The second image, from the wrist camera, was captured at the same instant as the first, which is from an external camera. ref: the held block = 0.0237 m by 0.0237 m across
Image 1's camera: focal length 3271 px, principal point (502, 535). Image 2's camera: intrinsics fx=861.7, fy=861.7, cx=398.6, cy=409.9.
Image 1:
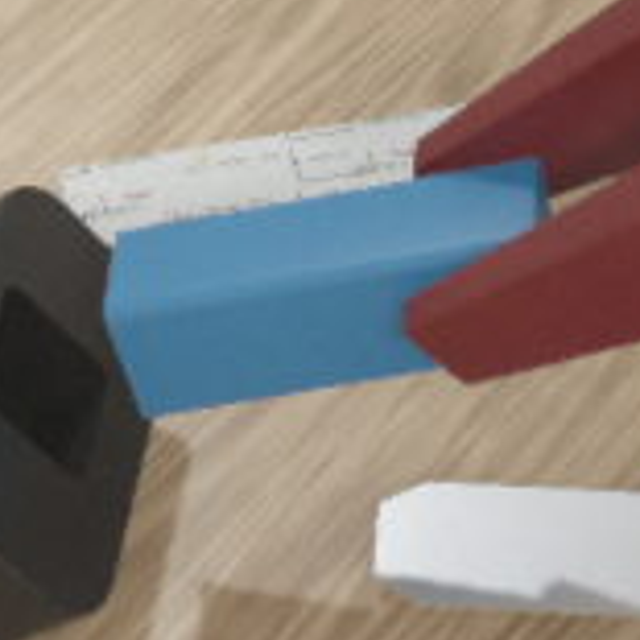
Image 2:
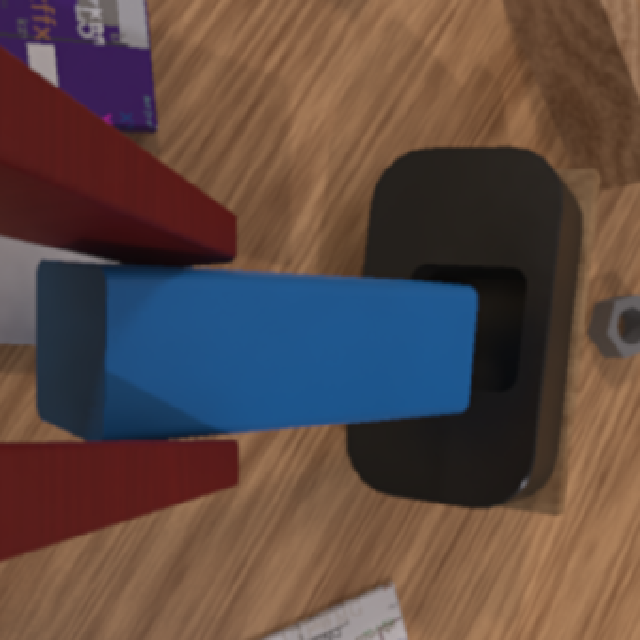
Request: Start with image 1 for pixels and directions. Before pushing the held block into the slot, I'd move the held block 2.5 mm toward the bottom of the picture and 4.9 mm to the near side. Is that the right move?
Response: Not yet. Tilt the held block's rear end 15° toward the top of the picture and 20° to the near side, pivoting on its tip. Roll it 4° counterclockwise, as seen from its rear end. Then make that move, and push it straight in.
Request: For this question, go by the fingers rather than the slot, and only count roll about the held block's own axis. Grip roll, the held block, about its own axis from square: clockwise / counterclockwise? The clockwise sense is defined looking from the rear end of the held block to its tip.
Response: Clockwise
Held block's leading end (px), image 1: (130, 325)
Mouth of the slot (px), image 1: (45, 382)
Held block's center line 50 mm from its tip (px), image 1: (426, 274)
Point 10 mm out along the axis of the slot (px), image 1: (89, 361)
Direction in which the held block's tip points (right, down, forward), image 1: [-0.98, 0.16, 0.15]
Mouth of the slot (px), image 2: (462, 326)
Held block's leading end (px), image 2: (428, 344)
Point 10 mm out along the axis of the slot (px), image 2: (446, 321)
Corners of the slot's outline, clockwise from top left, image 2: (412, 262), (529, 267), (515, 393), (399, 382)
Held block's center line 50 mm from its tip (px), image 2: (200, 347)
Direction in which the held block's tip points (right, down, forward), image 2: [0.73, -0.06, 0.68]
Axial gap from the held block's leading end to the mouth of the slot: 17.1 mm
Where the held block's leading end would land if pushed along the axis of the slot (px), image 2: (456, 351)
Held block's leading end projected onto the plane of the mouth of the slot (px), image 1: (54, 361)
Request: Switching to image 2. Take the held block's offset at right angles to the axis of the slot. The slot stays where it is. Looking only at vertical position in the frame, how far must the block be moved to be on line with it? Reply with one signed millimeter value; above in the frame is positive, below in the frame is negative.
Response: +5.4 mm
